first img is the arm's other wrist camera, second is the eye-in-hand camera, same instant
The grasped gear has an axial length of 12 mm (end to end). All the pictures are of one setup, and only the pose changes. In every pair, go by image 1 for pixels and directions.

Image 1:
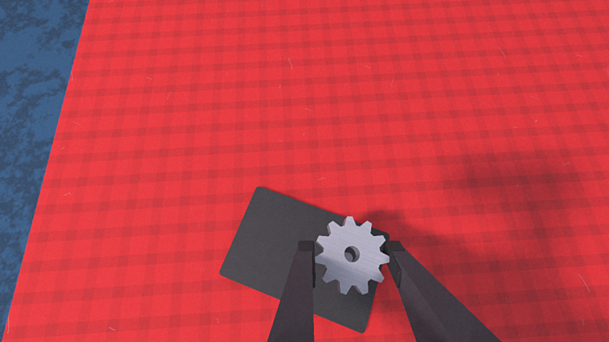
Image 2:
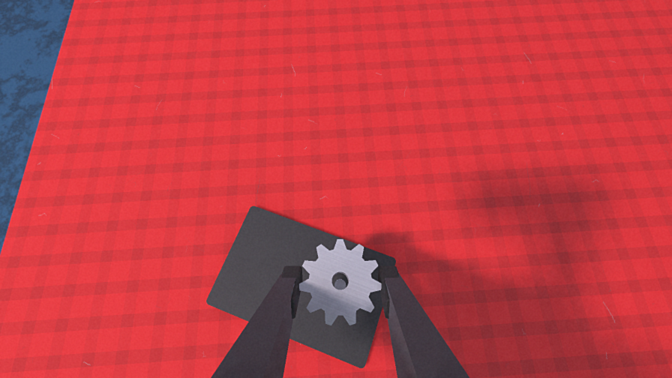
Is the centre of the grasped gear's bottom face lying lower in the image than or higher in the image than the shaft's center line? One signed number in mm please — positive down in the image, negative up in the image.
-1.9
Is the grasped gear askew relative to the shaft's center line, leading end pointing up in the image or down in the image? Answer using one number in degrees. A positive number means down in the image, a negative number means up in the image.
2
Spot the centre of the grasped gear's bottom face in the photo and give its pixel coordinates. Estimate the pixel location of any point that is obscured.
(348,254)
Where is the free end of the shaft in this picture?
(347,258)
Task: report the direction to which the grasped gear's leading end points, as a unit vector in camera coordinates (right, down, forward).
[-0.01, 0.35, 0.94]
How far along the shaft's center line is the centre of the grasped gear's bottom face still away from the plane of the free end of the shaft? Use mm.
Unclear at this size: roughly 0 to 11 mm. A closer look would help.

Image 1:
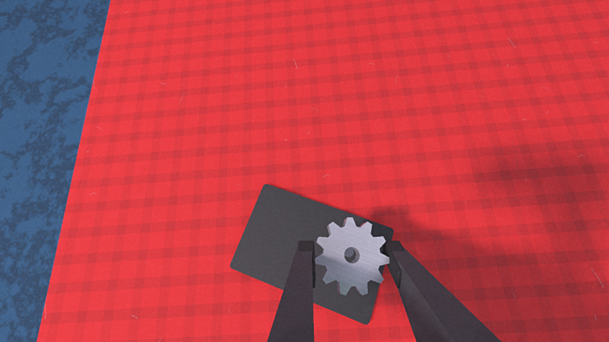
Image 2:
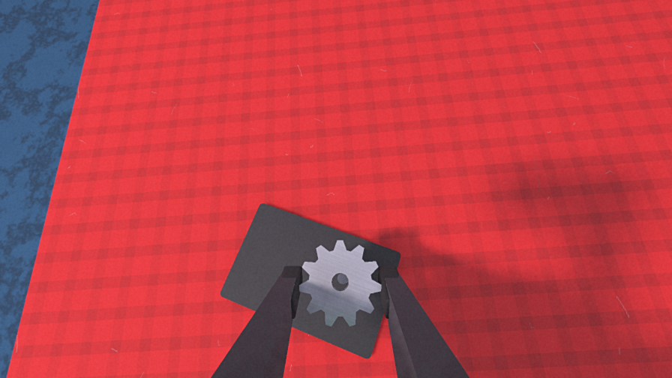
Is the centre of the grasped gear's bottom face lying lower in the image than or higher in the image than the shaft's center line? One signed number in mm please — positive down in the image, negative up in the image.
1.3
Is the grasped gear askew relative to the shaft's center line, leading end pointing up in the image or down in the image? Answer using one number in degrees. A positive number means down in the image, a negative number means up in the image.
0
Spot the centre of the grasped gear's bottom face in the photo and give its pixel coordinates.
(348,254)
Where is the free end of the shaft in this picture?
(348,251)
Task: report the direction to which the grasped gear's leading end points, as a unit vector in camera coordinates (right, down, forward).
[0.00, 0.30, 0.95]
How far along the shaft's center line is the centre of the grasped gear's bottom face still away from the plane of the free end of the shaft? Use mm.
Unclear at this size: roughly 0 to 16 mm. A closer look would help.

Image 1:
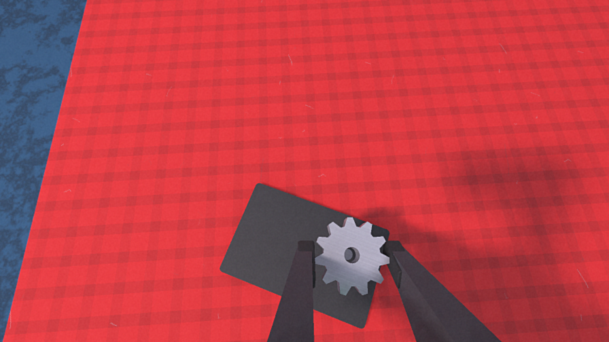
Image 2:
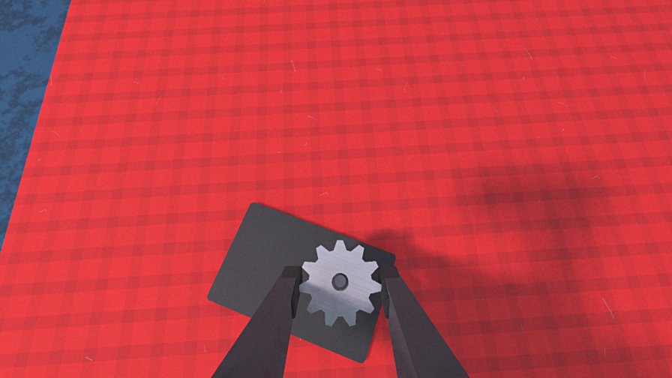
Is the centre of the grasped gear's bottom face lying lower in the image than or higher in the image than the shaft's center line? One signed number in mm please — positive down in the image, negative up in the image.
0.0
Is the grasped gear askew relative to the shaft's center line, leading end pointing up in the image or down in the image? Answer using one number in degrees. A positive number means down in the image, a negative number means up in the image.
0
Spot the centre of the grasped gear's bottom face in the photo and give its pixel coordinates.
(348,254)
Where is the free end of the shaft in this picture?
(347,254)
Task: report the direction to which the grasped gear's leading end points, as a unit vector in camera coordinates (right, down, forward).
[0.00, 0.30, 0.95]
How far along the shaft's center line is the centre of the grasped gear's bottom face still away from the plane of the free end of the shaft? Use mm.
Unclear at this size: roughly 0 to 11 mm. A closer look would help.

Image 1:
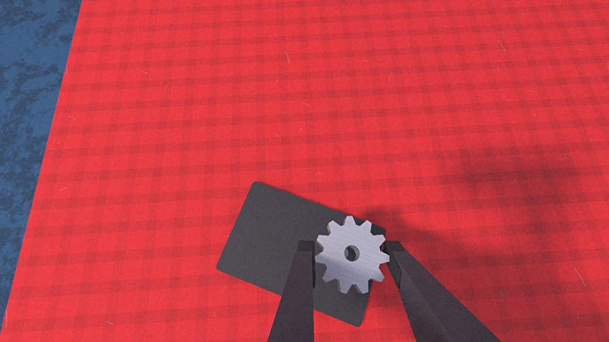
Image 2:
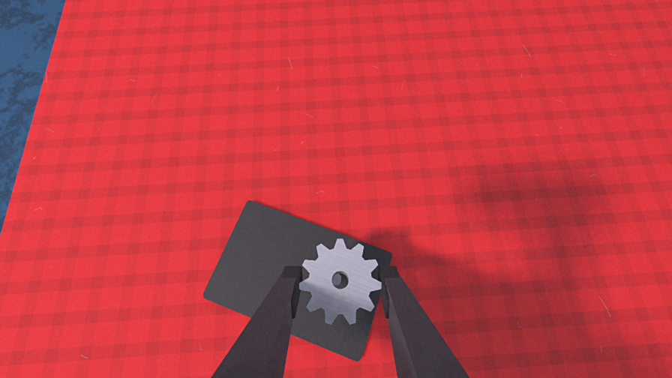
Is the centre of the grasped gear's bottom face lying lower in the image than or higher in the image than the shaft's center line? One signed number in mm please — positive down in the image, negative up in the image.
0.9
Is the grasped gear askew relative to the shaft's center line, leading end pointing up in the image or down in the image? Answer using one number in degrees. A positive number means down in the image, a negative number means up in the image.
5
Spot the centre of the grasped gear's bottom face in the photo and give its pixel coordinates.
(348,254)
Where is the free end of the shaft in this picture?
(343,252)
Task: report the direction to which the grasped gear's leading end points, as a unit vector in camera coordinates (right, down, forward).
[0.00, 0.38, 0.93]
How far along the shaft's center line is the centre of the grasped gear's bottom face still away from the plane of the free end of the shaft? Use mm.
Unclear at this size: roughly 0 to 10 mm. A closer look would help.

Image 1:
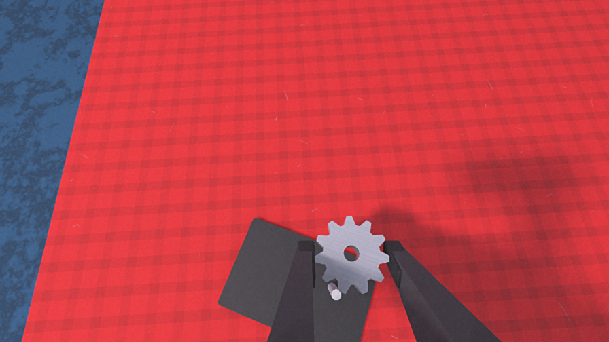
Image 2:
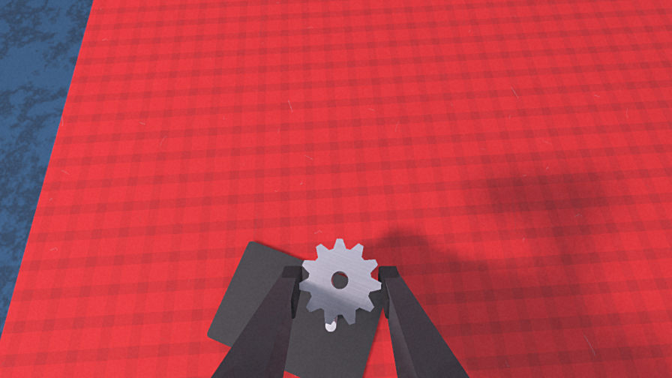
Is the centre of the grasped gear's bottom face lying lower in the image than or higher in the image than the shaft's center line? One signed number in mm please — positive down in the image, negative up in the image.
-23.2
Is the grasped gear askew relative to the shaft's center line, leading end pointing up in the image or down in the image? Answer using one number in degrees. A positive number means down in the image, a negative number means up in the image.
3
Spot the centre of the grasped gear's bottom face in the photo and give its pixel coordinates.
(349,254)
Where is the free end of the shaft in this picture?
(336,294)
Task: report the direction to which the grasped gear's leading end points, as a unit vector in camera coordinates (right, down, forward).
[0.04, 0.37, 0.93]
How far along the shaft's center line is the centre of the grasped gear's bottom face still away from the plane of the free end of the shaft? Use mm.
Unclear at this size: roughly 11 to 30 mm. A closer look would help.
